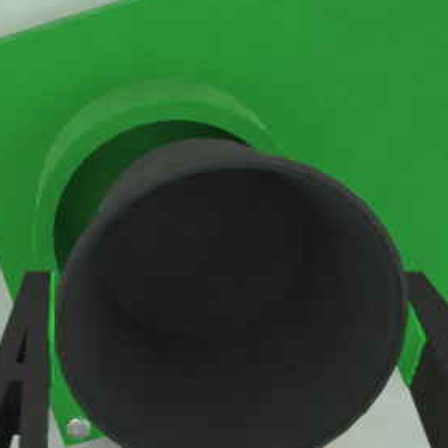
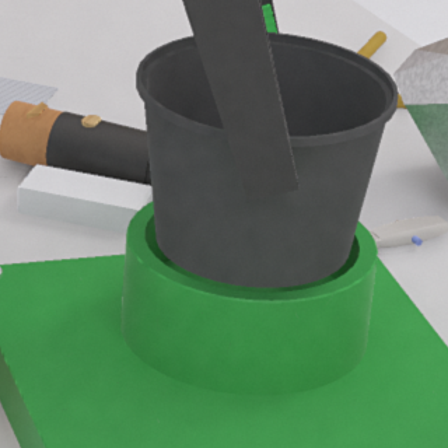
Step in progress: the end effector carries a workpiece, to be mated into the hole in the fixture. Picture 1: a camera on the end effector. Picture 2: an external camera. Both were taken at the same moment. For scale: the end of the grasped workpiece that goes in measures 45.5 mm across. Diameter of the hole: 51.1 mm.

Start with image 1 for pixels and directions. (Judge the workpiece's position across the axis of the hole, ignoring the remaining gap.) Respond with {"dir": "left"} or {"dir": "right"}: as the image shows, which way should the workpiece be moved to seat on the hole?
{"dir": "left"}
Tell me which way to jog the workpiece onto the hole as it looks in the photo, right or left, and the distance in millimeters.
Left, 5 millimeters
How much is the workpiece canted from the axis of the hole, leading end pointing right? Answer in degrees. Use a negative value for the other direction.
0
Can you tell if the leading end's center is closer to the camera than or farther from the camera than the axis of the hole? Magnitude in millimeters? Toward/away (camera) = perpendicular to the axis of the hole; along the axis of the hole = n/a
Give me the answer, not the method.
Farther, 2 mm
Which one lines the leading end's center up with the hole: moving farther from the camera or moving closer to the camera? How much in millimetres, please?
Closer, 2 mm
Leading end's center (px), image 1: (199, 242)
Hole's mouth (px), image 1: (171, 237)
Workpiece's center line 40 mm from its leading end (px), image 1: (229, 325)
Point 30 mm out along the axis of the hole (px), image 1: (188, 293)
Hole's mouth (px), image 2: (252, 239)
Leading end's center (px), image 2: (252, 240)
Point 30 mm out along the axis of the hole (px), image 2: (262, 125)
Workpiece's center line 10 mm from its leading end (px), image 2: (256, 202)
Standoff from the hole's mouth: 3 mm
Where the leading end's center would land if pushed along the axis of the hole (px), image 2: (251, 250)
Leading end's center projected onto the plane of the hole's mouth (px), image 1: (198, 238)
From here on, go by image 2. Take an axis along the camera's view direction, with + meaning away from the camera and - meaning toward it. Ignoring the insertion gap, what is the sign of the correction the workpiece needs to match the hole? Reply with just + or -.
+
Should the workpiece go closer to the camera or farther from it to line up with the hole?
Farther
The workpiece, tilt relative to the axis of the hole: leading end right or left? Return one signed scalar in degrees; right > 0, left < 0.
0
